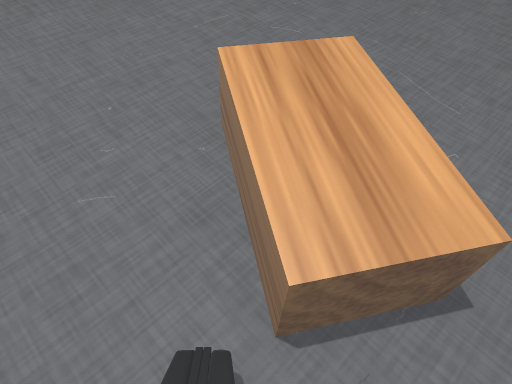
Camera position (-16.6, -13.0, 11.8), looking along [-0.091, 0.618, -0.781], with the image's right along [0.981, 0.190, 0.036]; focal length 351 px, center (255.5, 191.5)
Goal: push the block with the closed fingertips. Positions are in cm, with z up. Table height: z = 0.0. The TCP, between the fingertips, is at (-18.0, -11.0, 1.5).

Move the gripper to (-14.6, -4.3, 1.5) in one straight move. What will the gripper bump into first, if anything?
The block

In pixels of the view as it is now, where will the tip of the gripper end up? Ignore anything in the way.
(340, 195)

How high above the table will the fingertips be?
1.5 cm

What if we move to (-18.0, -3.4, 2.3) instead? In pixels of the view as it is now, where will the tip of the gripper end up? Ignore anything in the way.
(258, 149)

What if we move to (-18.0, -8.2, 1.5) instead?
(229, 269)

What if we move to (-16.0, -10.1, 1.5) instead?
(282, 344)
